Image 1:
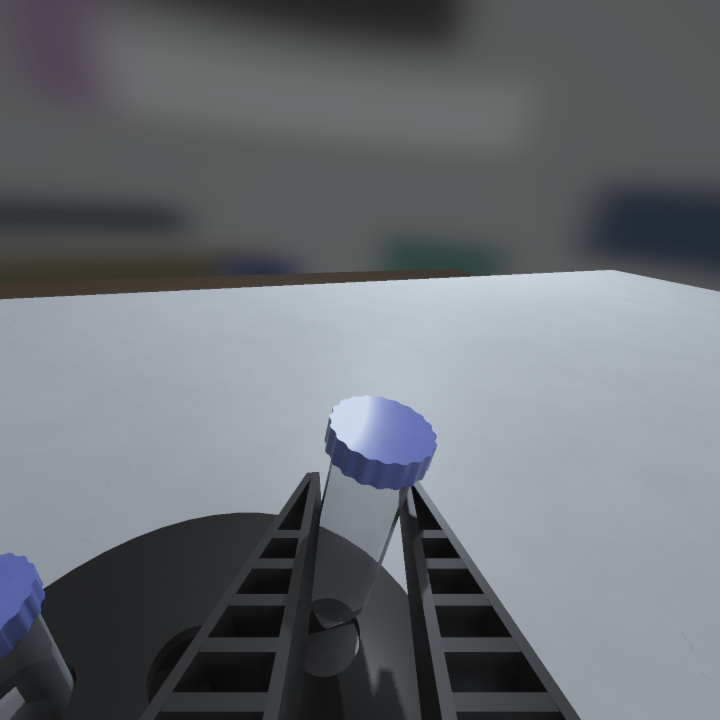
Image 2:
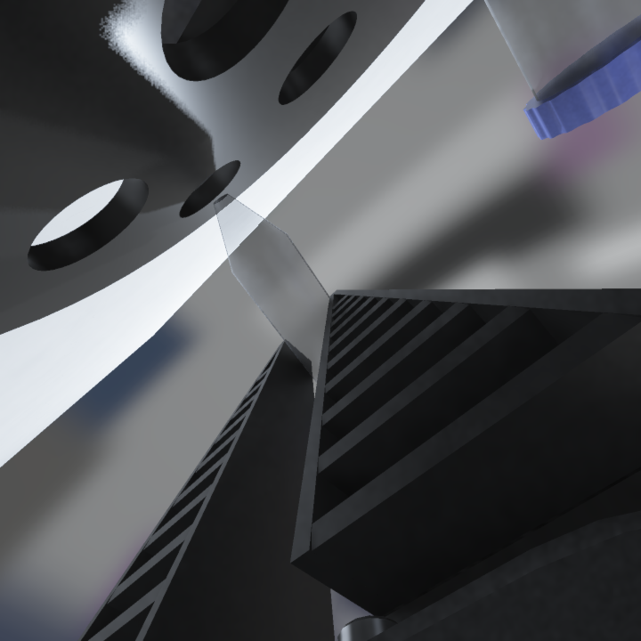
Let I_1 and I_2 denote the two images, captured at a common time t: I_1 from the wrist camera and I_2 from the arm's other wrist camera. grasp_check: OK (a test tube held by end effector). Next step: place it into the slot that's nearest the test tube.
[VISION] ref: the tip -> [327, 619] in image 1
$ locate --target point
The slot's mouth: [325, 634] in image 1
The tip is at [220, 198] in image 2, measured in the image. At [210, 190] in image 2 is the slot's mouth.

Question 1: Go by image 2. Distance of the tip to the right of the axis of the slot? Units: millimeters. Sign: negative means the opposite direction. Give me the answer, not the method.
0.5

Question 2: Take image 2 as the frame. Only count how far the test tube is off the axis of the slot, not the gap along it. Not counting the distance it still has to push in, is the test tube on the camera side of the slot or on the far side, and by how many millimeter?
On the far side, 3.2 mm.

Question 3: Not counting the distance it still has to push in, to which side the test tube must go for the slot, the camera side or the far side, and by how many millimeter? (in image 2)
To the camera side, 3.2 mm.
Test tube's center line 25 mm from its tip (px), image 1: [339, 578]
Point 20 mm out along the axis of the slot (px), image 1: [327, 601]
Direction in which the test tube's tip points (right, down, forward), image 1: [-0.21, 0.88, 0.42]
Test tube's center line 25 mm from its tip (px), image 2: [265, 261]
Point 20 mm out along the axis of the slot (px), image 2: [254, 238]
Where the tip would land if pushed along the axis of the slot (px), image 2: [213, 190]
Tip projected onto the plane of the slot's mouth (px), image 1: [326, 624]
